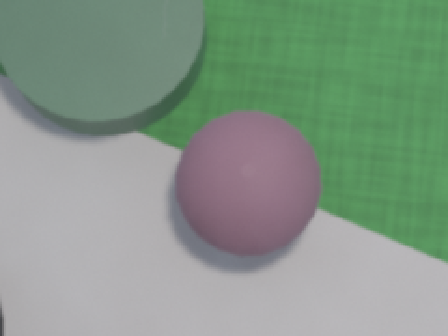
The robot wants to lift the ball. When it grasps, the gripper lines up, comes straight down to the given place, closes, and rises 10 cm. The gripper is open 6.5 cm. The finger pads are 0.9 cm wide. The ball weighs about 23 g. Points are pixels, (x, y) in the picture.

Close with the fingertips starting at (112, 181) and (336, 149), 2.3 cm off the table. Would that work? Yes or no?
Yes
